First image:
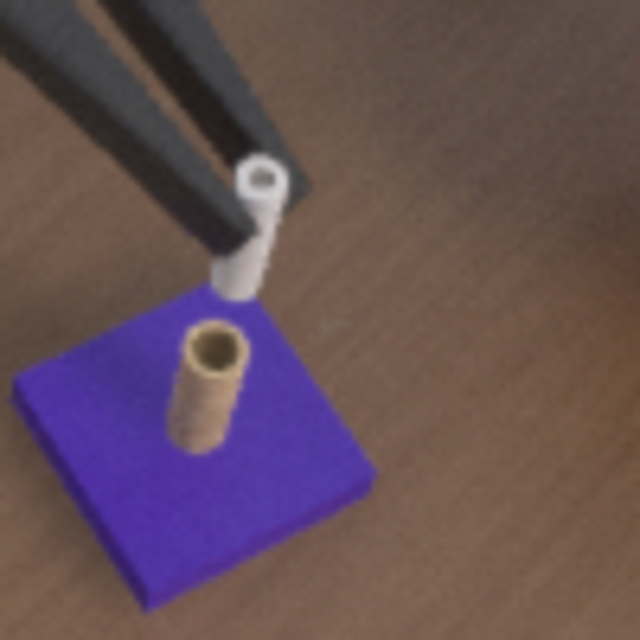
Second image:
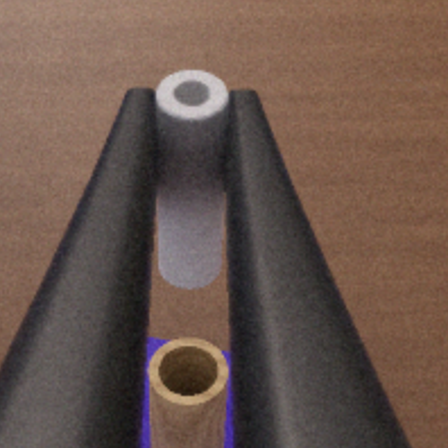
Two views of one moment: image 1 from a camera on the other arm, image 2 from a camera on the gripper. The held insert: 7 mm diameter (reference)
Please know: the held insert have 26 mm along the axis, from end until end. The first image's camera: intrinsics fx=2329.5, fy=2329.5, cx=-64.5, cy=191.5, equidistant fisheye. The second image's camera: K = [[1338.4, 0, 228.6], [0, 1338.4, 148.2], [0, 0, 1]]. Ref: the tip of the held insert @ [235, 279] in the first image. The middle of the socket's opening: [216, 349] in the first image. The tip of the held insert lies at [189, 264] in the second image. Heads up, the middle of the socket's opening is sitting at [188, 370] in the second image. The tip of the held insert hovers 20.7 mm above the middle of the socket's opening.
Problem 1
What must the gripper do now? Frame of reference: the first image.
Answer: It's lined up and straight, so slide it straight in.
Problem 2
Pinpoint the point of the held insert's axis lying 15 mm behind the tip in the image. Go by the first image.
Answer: [249, 223]
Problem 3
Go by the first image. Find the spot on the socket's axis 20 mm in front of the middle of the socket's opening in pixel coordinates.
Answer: [234, 281]
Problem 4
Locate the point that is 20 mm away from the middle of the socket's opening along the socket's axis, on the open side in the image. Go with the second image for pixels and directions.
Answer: [189, 268]
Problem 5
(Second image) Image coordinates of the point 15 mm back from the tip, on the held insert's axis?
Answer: [191, 172]
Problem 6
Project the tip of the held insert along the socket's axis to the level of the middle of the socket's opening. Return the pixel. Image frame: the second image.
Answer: [188, 370]
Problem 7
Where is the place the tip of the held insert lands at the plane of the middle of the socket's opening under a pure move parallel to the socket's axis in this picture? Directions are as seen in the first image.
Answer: [216, 349]
